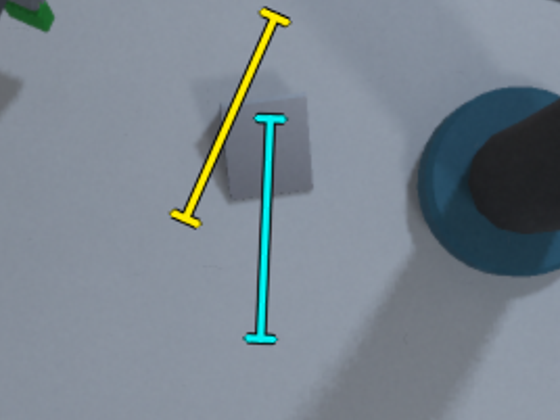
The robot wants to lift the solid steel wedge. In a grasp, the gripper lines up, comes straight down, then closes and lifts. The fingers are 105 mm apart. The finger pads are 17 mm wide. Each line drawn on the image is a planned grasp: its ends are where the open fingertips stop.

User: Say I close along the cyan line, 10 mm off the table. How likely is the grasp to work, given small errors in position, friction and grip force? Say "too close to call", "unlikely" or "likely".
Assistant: unlikely
